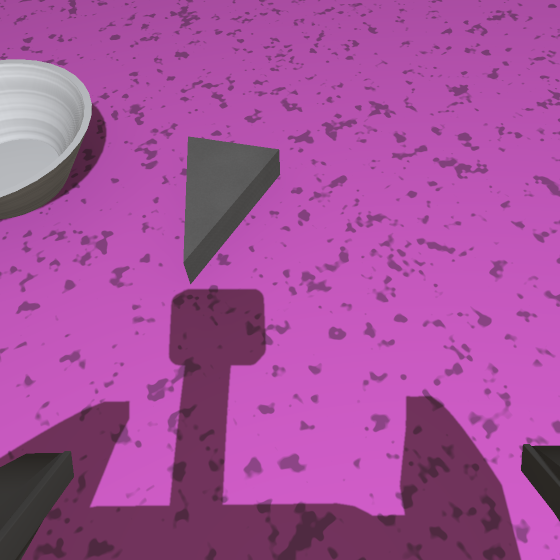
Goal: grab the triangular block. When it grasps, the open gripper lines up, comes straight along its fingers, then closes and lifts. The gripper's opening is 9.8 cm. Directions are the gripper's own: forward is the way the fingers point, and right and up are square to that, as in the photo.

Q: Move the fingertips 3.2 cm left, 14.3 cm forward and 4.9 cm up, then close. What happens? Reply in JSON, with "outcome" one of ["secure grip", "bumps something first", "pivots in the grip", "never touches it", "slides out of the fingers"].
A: {"outcome": "secure grip"}

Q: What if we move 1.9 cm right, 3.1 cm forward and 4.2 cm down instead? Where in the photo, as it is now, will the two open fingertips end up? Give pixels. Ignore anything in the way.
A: (197, 530) and (530, 526)

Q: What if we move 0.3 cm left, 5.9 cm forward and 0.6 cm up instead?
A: (135, 346) and (432, 340)

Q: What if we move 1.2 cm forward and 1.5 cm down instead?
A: (99, 492) and (495, 487)

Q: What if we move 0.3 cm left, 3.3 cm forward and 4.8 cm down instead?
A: (125, 545) and (450, 541)

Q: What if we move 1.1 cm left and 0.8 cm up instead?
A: (17, 430) and (470, 422)
